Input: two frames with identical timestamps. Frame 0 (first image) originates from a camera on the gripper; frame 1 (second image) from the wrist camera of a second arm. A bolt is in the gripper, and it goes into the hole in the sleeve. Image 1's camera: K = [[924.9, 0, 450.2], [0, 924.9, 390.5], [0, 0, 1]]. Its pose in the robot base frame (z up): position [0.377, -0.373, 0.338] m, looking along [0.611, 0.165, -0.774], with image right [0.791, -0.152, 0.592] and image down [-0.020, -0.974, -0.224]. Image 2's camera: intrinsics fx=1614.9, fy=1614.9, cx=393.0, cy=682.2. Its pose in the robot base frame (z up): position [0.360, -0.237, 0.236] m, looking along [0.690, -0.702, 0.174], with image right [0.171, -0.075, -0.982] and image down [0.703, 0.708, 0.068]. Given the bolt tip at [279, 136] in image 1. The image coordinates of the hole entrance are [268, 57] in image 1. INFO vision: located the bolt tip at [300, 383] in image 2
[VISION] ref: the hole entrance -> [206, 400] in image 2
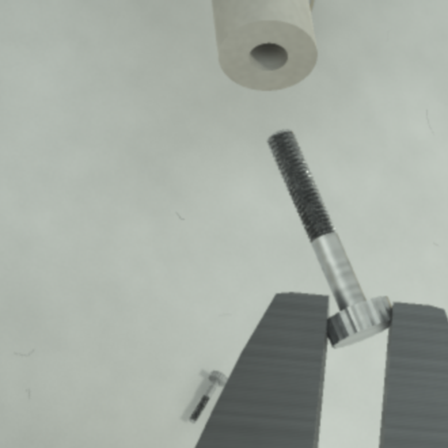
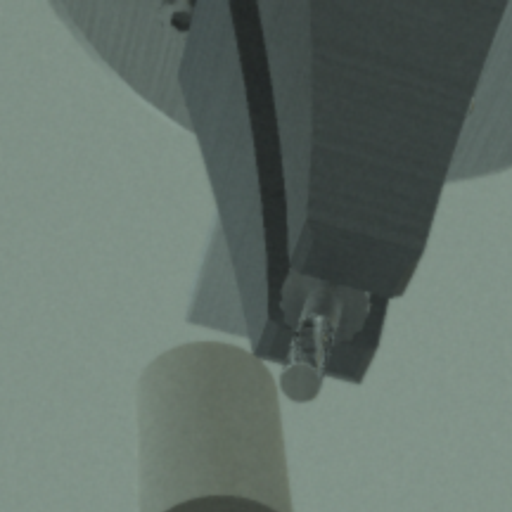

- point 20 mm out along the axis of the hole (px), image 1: [294, 232]
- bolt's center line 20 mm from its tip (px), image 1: [357, 314]
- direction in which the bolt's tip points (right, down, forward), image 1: [-0.40, -0.92, 0.05]
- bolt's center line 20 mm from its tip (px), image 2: [325, 301]
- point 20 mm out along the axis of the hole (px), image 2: [193, 230]
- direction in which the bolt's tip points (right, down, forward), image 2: [-0.05, 0.49, -0.87]
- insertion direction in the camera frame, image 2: [0.13, 0.74, -0.66]
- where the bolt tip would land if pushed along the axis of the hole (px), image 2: [305, 420]
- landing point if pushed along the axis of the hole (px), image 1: [275, 104]

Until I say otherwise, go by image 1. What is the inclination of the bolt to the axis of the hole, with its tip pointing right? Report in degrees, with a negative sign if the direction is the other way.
-15

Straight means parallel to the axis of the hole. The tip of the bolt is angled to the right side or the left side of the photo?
It is angled to the left side.

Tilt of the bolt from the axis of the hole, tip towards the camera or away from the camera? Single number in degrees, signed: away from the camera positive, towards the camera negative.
-16

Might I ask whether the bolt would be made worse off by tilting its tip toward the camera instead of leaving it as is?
Yes

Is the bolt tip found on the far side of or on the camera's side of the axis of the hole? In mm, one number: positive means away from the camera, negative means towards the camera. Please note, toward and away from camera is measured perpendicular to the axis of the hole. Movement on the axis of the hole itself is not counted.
6.9

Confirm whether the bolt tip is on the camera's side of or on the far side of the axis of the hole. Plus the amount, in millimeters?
far side, 6.9 mm

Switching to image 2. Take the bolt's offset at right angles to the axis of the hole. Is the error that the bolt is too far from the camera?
Yes
